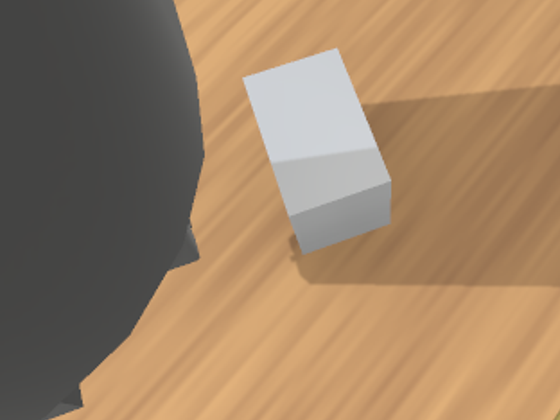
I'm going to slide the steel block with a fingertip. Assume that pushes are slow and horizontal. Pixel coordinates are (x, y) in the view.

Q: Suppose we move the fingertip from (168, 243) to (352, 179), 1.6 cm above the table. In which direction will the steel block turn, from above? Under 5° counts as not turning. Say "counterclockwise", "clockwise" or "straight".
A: counterclockwise
